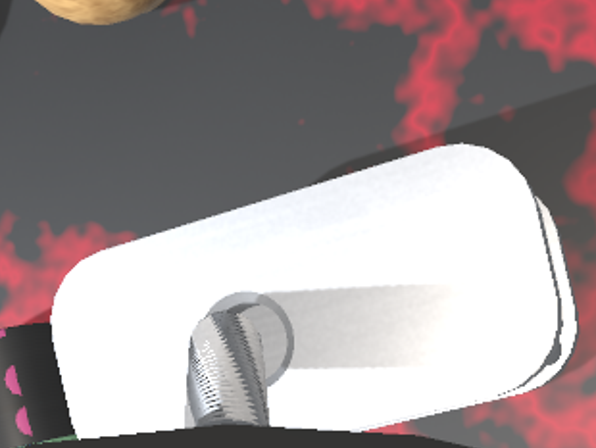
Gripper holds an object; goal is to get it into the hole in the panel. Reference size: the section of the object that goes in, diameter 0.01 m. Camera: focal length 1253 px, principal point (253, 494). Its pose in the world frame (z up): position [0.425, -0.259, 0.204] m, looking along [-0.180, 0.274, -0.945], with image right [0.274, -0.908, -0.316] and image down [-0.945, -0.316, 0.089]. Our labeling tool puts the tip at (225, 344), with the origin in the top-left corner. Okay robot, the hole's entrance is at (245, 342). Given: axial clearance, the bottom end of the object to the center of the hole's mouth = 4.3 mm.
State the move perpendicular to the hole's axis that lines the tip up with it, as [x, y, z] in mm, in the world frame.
[0.7, -1.2, 0.0]
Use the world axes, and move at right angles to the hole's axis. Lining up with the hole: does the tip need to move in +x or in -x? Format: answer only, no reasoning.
+x
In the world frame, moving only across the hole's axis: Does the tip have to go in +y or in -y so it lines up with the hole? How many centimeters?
0.1 cm -y
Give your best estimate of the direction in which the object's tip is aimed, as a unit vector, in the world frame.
[0.25, 0.41, -0.88]
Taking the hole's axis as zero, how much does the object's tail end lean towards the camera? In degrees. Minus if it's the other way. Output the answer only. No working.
22
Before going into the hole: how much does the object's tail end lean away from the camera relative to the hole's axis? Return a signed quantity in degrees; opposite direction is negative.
-22
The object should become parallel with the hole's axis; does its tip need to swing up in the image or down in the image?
down
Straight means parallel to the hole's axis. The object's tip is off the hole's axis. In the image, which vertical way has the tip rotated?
Up
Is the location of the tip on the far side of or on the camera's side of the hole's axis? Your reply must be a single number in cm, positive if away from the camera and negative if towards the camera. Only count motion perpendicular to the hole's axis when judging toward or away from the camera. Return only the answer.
0.1
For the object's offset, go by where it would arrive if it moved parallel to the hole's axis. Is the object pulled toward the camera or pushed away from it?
pushed
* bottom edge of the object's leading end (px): (222, 377)
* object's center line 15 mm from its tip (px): (226, 384)
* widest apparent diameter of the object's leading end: 71 px
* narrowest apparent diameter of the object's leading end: 67 px
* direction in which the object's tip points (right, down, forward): [-0.03, -0.44, 0.90]
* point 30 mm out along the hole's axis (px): (161, 336)
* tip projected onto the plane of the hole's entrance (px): (235, 345)
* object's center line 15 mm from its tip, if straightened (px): (184, 341)
